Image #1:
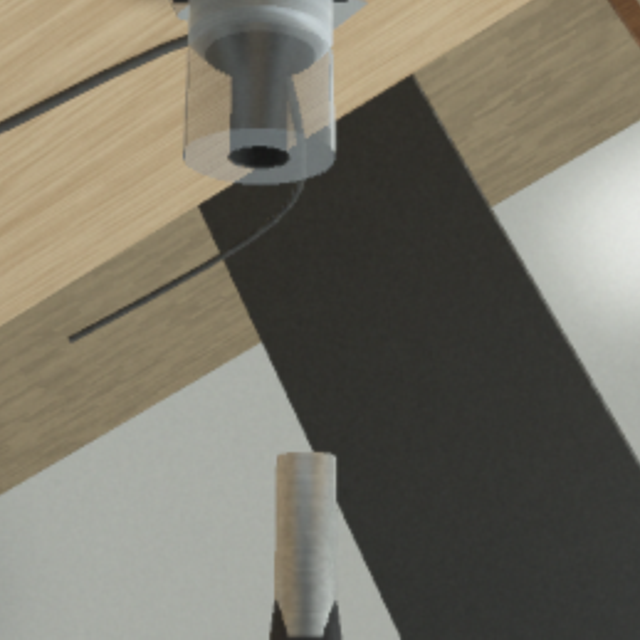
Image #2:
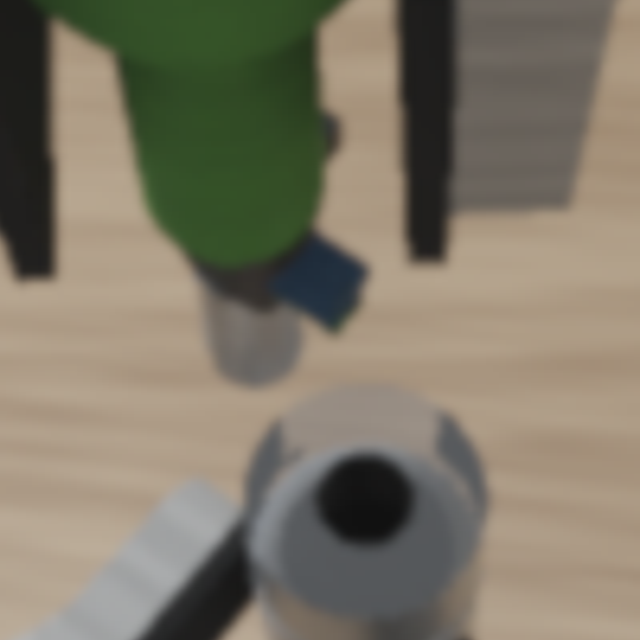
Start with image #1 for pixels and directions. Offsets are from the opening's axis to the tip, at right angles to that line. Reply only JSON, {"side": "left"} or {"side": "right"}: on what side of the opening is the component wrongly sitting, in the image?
{"side": "right"}
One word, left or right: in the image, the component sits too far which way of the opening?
right
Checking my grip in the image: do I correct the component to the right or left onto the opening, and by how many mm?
Left, 3.4 mm
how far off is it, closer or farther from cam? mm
closer, 2.4 mm
